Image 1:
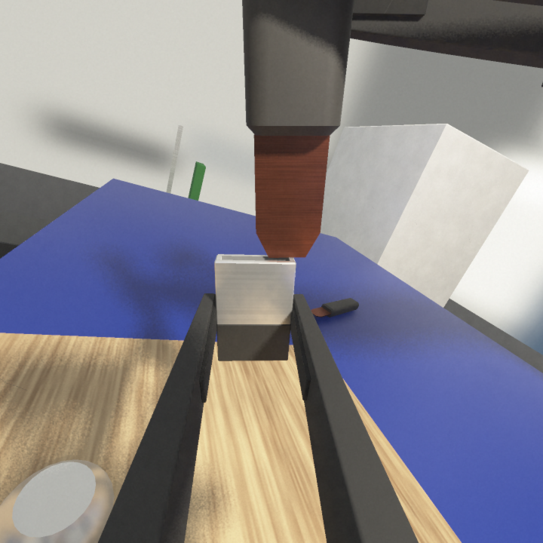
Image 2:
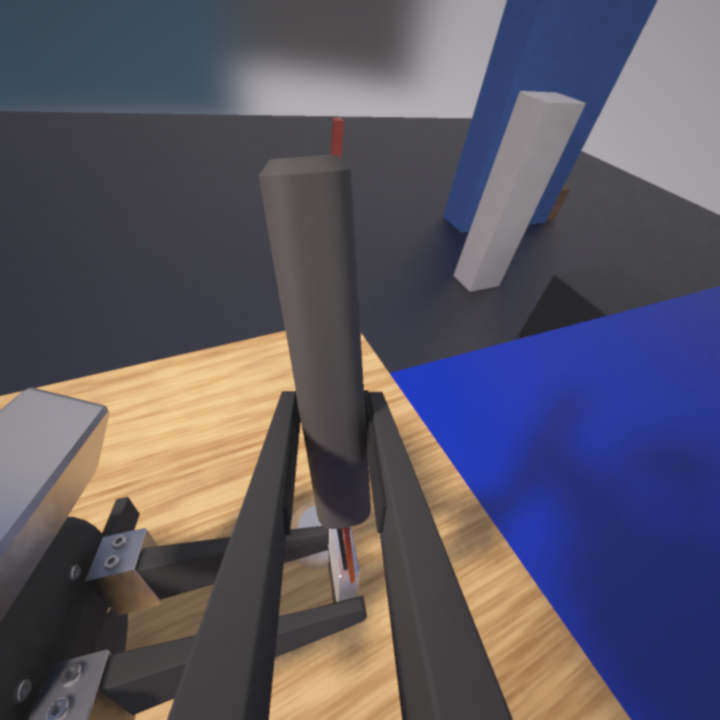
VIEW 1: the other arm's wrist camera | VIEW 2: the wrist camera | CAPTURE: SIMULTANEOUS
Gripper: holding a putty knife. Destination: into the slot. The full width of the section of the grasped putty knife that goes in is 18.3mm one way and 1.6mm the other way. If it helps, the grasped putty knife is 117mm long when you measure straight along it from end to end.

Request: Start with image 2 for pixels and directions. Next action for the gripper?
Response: Swing the putty knife's rear end 6.6 degrees right, pivoting on its tip. Roll it 2.2 degrees counterclockwise, as seen from its rear end. Move the putty knife 3 mm left and 9 mm farther from the camera. Then push it straight in.

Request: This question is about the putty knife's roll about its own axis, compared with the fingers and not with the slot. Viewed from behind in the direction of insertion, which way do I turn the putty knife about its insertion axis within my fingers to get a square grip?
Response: Clockwise

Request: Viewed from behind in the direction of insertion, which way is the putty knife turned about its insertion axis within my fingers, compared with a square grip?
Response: Anticlockwise
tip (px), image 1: [287, 257]
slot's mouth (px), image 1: [255, 258]
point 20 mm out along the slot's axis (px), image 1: [257, 188]
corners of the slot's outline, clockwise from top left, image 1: [221, 255], [288, 256], [290, 260], [220, 259]
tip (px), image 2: [349, 566]
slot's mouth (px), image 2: [343, 541]
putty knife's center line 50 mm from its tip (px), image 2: [336, 453]
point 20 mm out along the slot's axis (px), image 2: [346, 503]
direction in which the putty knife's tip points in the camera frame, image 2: [0.06, 0.87, 0.50]
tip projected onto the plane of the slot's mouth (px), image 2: [349, 567]
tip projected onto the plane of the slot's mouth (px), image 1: [286, 258]

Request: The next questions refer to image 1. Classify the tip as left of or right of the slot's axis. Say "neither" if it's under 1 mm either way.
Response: right

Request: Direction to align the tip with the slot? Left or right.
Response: left
